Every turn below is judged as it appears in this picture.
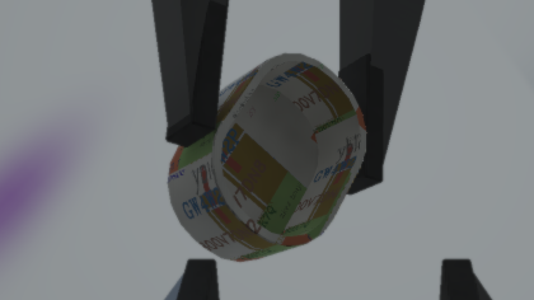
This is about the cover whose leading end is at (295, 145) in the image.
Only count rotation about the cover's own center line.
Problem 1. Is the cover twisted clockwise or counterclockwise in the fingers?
Clockwise
